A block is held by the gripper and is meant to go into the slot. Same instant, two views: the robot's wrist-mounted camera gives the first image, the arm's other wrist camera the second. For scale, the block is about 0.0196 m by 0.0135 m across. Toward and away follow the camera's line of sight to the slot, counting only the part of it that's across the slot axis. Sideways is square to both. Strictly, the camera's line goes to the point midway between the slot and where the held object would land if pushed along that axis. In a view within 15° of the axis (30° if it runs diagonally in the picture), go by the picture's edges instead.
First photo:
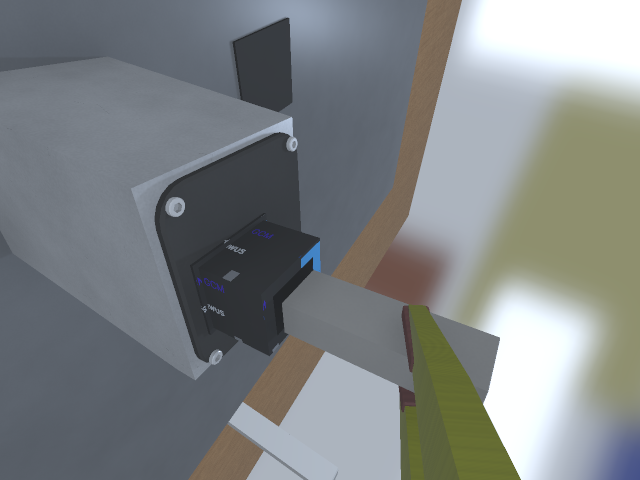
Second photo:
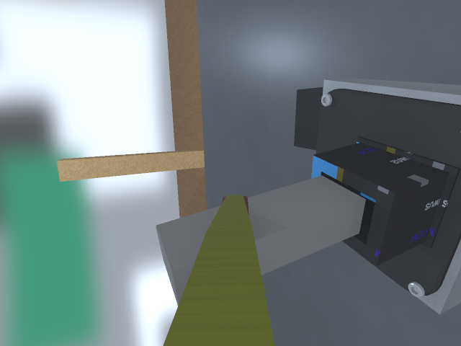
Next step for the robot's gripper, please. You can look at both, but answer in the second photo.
It's lined up and straight, so push it straight in.

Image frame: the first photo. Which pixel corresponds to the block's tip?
(298, 300)

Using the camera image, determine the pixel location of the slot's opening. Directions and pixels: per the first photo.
(295, 295)

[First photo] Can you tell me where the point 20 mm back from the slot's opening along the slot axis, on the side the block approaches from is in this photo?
(347, 316)

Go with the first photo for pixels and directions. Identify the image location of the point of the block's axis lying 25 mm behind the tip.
(364, 327)

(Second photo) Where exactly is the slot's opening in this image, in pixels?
(342, 205)

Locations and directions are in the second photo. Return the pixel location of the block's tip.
(340, 202)

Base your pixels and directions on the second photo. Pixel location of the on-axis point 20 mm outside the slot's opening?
(297, 222)

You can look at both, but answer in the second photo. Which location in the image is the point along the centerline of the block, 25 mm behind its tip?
(281, 223)

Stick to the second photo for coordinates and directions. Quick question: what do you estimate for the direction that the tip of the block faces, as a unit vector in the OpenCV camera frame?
[0.91, -0.23, 0.35]

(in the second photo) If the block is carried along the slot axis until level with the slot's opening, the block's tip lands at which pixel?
(342, 201)

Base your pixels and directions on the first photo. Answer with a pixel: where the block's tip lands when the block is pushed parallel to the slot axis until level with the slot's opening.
(295, 298)
